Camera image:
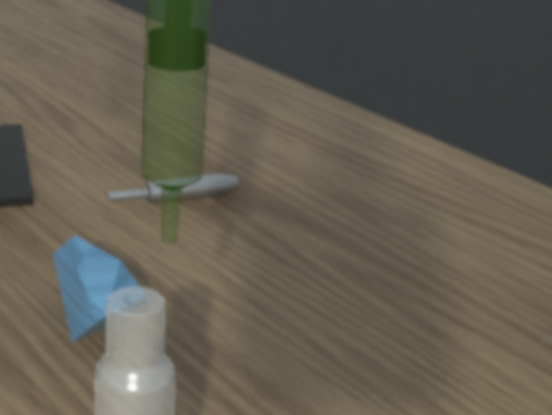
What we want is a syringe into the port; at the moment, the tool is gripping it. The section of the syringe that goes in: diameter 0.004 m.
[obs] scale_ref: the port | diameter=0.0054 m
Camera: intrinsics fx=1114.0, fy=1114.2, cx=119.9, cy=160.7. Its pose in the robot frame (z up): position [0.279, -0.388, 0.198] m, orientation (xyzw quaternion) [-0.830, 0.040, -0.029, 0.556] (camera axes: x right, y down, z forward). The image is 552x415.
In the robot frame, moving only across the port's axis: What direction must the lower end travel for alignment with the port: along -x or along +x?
-x
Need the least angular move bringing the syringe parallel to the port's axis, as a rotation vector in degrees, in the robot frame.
[2, -1, 0]
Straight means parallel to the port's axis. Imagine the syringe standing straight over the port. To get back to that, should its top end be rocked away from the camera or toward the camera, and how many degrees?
Toward the camera, 2 degrees.
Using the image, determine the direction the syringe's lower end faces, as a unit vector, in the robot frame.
[-0.02, -0.03, -1.00]
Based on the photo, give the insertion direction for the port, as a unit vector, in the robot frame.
[0.00, 0.00, -1.00]
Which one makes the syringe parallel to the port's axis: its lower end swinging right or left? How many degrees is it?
1° right
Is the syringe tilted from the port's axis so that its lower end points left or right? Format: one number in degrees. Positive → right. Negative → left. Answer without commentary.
-1
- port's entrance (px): (135, 299)
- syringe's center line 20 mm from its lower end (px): (173, 148)
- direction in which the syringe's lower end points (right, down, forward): [-0.02, 0.94, 0.35]
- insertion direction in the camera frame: [0.00, 0.92, 0.38]
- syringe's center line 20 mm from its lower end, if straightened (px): (171, 149)
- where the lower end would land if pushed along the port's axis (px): (168, 294)
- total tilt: 2°
